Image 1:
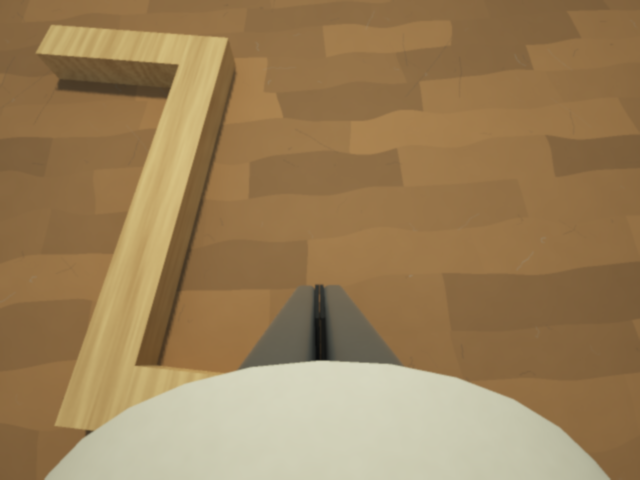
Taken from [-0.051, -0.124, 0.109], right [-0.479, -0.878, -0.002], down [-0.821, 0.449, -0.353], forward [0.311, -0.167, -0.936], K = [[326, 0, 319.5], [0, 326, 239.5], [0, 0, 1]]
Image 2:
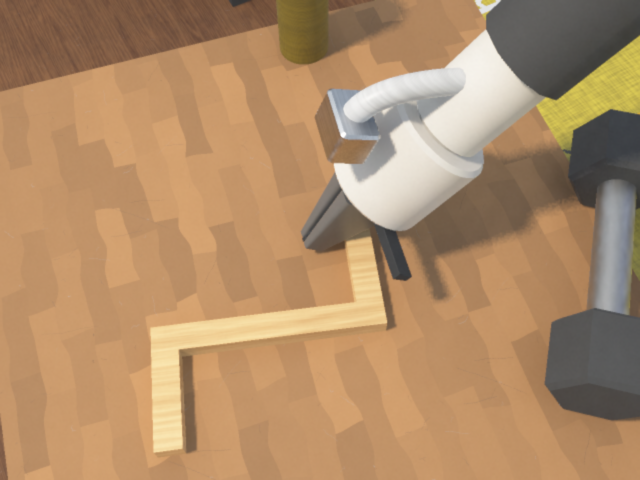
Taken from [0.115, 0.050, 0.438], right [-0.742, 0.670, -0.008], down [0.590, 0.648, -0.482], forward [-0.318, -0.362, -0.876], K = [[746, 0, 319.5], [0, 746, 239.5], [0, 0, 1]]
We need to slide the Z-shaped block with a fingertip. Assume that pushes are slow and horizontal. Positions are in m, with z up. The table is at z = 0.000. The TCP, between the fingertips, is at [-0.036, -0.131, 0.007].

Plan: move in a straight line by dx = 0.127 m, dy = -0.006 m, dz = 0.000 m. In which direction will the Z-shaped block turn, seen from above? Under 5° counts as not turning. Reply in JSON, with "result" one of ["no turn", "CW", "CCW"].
{"result": "CCW"}
